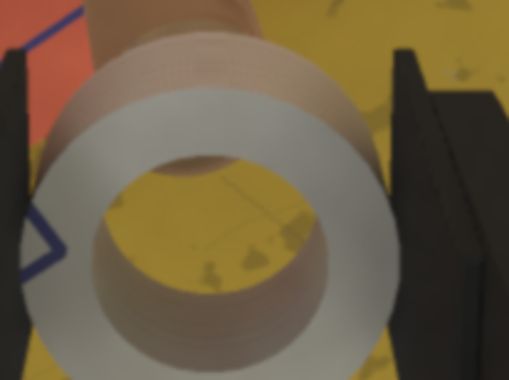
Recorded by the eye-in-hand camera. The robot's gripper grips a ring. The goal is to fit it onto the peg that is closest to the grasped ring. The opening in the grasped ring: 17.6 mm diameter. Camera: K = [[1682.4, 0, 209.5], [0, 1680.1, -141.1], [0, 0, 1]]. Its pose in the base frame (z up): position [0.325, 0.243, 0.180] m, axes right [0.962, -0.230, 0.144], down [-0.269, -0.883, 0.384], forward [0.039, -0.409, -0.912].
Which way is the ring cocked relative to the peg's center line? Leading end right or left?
right
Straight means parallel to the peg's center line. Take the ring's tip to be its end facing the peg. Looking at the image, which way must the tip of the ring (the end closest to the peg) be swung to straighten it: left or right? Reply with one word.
left
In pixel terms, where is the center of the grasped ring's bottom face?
[210, 194]
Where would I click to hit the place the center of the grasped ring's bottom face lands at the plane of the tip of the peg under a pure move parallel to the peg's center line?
[193, 128]
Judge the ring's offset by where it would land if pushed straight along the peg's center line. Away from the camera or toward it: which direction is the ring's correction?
Toward the camera.
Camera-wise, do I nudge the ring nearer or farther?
nearer
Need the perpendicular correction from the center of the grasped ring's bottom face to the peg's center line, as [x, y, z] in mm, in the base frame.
[0.4, 1.6, 0.0]
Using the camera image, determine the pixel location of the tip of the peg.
[193, 111]
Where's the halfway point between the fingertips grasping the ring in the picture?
[210, 186]
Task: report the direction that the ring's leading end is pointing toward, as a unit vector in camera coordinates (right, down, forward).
[0.00, -0.23, 0.97]
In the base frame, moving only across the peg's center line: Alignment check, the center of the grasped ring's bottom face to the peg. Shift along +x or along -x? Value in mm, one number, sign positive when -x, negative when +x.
-0.4
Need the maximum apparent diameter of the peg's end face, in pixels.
136
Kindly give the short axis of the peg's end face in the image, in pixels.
116
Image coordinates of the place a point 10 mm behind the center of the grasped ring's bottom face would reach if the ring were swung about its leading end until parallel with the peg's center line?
[229, 269]
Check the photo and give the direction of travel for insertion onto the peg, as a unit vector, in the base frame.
[0.00, 0.00, -1.00]
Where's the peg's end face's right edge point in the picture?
[259, 94]
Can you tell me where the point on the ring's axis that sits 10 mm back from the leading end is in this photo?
[210, 251]
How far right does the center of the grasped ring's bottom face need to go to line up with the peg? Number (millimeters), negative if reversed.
0.4
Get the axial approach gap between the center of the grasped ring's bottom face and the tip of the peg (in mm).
10.1
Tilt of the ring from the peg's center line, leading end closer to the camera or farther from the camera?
farther
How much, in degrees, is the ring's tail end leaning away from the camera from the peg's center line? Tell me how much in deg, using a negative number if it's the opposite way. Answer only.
-11
